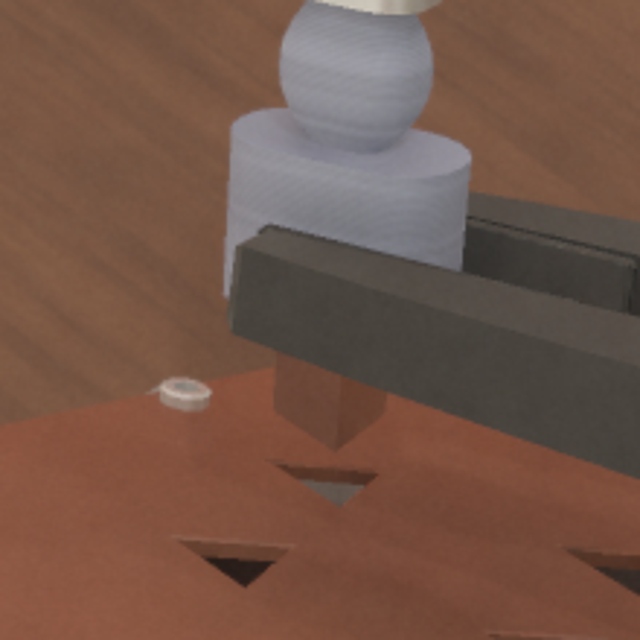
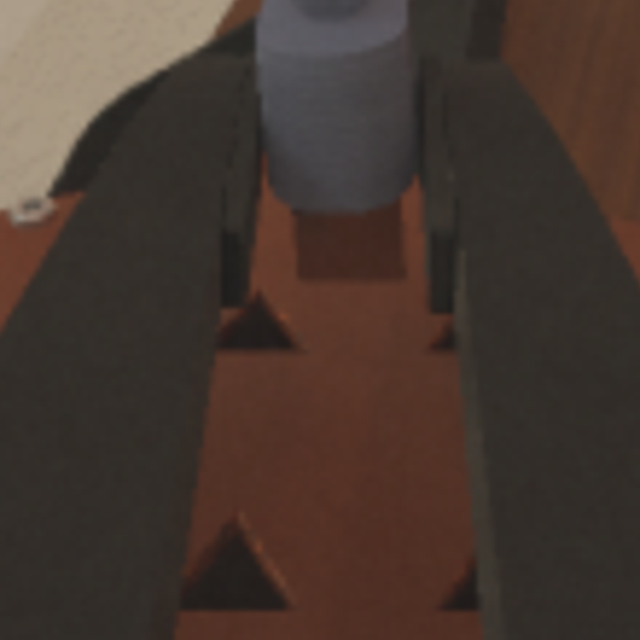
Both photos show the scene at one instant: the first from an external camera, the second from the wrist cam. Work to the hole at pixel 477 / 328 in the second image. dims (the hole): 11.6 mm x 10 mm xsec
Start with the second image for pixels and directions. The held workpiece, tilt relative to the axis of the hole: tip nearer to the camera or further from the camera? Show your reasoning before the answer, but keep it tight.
Tip at (355, 264)
20 mm back along its center line: (341, 89)
If it were straight, that would be at (353, 94)
The difference has a component of 6.2 px further from the camera
At about 5.12 px/mm, that's 6.2 / 5.12 = 1.2 mm
Its tail end leans asin(1.2 / 20) = 3° that way, so its tip points nearer to the camera
So: nearer
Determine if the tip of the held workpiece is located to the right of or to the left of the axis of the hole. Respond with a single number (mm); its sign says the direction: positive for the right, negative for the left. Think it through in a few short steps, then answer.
Tip at (355, 264), hole at (477, 328)
Gap along the axis ≈ 11.1 mm
Pushed straight in, it lands at (355, 352)
Its miss has a component of 121.5 px to the left
Scale that way ≈ 9.32 px/mm
Offset = 121.5 / 9.32 = 13.0 mm
So: -13.0
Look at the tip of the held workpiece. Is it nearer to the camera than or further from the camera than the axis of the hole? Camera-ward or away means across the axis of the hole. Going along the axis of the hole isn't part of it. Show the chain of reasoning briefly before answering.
The second image: tip at (355, 264), hole at (477, 328)
The first image: tip at (331, 426), hole at (330, 478)
Let g be the gap along the axis, d the offset away from the second image's camera, and s the offset to the right in the second image
s ≈ -13.0 mm
In the second image it looks 5.6 mm out along the axis: 0.78 g + 0.62 d + 0.03 s = 5.6
In the first image it looks -0.7 mm across the axis (right is positive): -0.93 d + 0.36 s = -0.7
Solving: g = 11.1 mm, d = -4.3 mm
So: nearer
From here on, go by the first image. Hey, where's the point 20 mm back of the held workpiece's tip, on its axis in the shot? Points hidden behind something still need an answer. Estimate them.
(344, 233)
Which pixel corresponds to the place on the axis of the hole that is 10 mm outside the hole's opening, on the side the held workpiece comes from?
(344, 388)
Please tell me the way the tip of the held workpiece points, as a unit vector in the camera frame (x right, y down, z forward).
[-0.10, 0.90, 0.42]
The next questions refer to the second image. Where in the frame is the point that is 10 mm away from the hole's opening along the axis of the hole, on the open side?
(479, 251)
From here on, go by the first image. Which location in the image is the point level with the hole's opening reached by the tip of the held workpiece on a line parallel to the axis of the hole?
(314, 529)
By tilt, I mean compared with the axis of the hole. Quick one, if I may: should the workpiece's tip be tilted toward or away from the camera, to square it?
Toward
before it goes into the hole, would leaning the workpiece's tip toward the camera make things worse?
no
